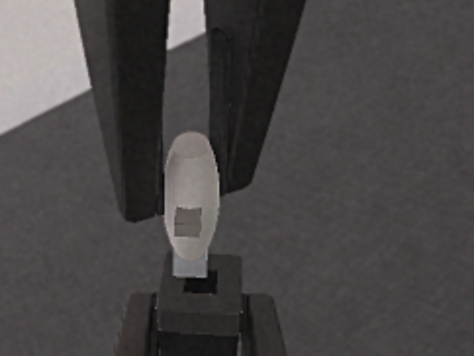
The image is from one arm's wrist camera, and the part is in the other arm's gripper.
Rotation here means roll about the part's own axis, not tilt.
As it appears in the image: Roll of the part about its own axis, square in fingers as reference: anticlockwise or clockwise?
Clockwise
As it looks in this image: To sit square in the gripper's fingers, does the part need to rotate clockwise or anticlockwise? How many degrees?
Anticlockwise, 30.0°
